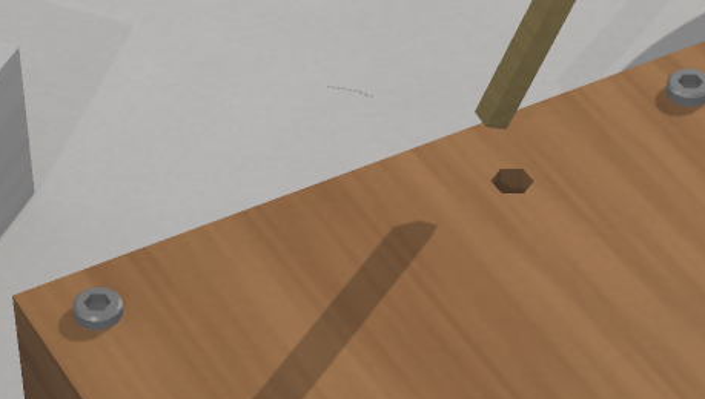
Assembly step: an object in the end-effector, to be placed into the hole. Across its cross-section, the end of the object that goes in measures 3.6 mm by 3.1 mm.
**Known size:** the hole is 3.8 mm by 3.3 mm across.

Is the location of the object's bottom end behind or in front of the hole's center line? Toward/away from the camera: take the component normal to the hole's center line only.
behind
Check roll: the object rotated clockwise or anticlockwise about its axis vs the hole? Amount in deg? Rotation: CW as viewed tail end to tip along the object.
7° anticlockwise
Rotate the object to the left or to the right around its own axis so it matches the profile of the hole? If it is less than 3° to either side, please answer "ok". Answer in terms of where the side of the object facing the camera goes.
left
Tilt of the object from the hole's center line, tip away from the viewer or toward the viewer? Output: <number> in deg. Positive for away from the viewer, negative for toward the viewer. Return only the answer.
11
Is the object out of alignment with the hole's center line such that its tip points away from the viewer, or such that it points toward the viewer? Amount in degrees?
11° away
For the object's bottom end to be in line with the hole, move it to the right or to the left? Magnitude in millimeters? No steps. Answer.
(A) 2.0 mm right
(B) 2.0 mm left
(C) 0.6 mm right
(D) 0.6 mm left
A
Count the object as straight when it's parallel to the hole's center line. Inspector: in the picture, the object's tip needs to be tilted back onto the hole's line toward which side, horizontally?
Right
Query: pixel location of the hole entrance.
(512, 181)
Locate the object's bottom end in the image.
(493, 115)
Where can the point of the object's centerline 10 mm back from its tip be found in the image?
(531, 43)
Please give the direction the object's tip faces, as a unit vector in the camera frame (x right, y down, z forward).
[-0.23, 0.52, 0.82]
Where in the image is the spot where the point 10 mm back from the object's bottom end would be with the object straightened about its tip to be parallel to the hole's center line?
(498, 23)
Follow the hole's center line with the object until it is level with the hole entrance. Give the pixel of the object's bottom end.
(490, 169)
